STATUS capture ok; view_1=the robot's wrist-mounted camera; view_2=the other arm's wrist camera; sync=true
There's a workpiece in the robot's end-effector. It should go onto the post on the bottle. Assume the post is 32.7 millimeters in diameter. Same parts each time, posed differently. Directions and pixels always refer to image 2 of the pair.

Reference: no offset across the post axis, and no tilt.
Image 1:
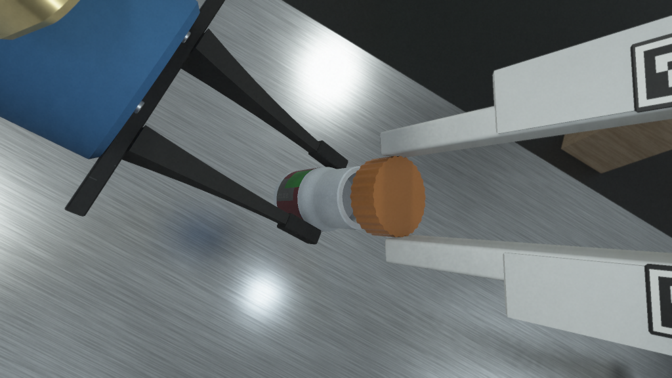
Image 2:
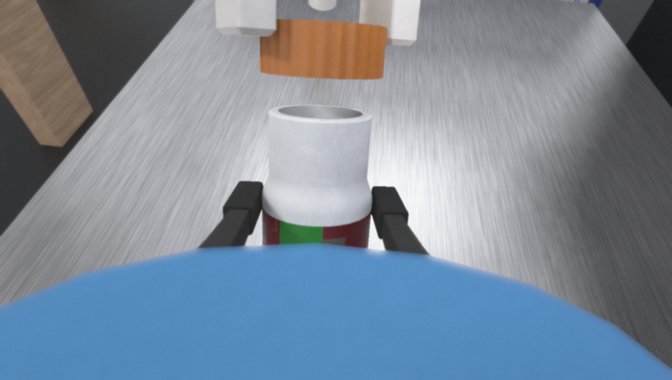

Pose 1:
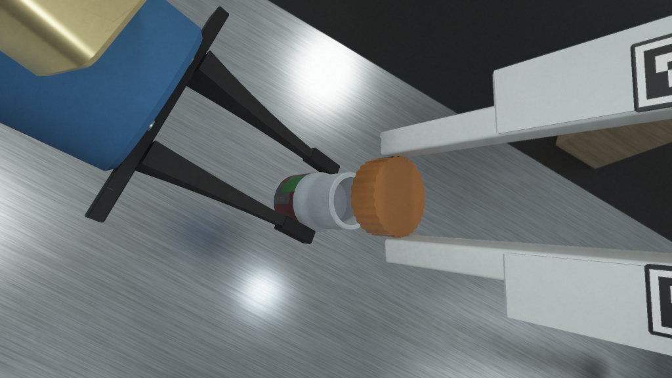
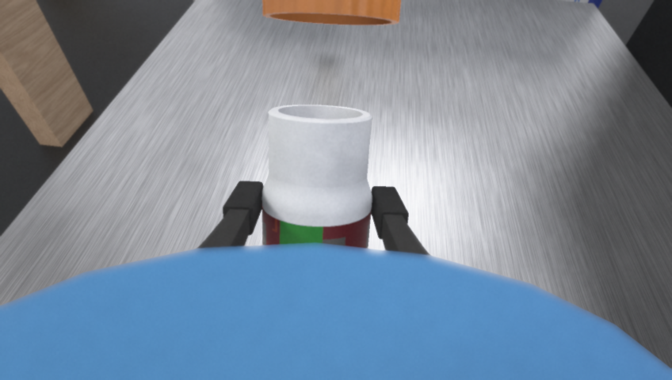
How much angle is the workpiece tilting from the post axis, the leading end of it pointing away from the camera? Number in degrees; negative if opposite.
-1
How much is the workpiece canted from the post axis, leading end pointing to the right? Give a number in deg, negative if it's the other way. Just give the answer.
0
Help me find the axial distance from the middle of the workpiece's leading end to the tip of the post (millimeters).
26.5

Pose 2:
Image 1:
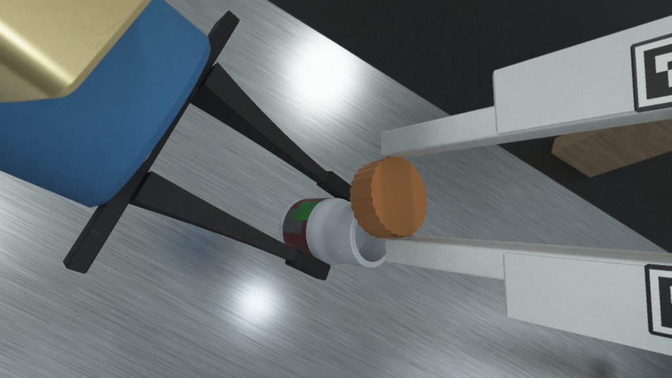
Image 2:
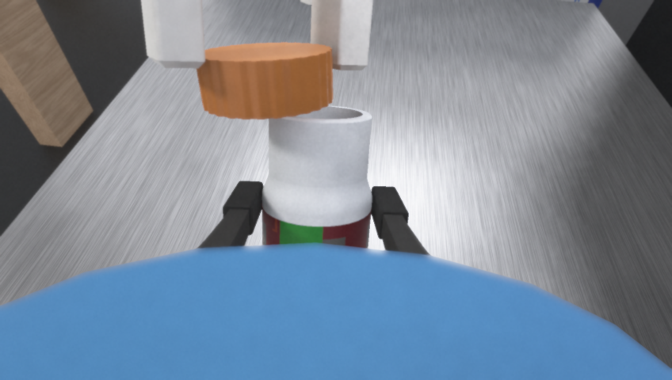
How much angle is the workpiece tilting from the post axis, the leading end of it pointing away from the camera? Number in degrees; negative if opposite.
+7
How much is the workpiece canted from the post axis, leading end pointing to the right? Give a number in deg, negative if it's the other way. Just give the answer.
+5
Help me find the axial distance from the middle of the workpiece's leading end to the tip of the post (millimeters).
3.6
